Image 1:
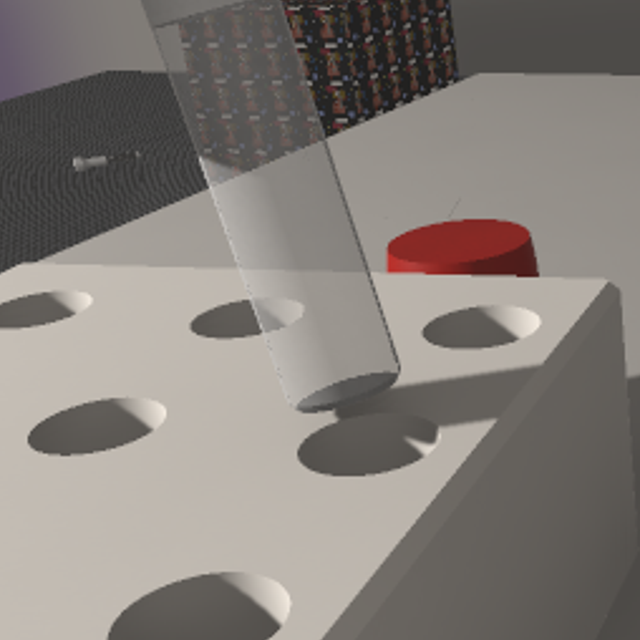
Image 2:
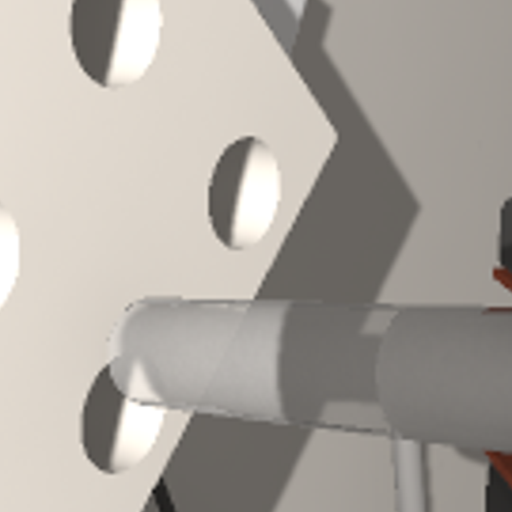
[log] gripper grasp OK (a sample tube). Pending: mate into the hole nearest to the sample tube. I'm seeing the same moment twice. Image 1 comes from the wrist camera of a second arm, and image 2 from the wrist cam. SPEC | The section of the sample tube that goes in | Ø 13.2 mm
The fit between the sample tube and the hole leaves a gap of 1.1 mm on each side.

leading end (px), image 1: (347, 392)
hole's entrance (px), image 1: (369, 443)
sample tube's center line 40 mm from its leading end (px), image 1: (222, 30)
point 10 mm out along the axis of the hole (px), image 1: (355, 357)
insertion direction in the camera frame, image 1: [0.07, 0.89, 0.45]
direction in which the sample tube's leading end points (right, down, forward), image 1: [0.25, 0.90, 0.34]
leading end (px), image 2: (144, 351)
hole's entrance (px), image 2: (124, 412)
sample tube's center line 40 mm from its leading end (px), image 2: (404, 371)
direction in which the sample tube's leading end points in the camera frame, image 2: [-0.62, 0.05, 0.79]
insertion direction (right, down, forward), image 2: [-0.72, -0.12, 0.69]
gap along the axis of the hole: 3 mm
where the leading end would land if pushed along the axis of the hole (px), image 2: (128, 346)
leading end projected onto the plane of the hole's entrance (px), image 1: (351, 414)

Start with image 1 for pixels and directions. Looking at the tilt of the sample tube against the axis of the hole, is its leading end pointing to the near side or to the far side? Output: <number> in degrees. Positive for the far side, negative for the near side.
-8

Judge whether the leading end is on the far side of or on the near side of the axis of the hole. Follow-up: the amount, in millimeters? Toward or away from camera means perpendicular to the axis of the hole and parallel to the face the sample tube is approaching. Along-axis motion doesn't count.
far side, 8 mm

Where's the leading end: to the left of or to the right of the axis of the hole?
left

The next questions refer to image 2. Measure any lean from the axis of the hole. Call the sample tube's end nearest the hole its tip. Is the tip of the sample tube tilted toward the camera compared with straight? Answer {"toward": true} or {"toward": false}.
{"toward": false}

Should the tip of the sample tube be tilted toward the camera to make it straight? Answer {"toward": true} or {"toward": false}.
{"toward": true}
